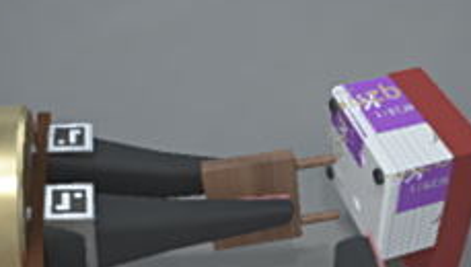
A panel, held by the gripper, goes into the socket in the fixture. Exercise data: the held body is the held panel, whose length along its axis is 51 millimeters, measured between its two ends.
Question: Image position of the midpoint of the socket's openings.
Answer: (359, 179)
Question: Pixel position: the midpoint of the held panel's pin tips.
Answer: (336, 186)
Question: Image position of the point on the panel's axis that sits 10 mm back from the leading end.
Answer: (311, 191)
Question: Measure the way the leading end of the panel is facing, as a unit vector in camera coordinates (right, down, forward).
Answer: [0.99, -0.14, 0.03]
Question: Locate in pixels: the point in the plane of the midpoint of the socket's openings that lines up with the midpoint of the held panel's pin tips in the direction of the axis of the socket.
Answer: (358, 181)
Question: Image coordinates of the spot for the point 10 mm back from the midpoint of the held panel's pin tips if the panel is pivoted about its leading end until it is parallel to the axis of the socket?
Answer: (312, 192)
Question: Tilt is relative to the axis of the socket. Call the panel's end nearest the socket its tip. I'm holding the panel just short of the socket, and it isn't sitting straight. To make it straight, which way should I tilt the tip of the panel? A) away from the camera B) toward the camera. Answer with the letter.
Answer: A
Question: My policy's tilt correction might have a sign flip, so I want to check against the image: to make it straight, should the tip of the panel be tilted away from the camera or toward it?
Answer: The tip should be tilted away from the camera.
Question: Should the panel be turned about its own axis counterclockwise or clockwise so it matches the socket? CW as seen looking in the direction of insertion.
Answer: clockwise
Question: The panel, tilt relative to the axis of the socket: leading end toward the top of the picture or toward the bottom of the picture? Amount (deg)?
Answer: 4° down
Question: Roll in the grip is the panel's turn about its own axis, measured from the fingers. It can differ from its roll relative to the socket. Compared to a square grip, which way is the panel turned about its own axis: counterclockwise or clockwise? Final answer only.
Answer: counterclockwise
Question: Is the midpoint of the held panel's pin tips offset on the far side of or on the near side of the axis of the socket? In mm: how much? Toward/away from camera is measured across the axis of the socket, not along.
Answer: Hard to tell from this view: somewhere between 5.0 mm to the near side and 6.0 mm to the far side. A closer look or another angle would help.
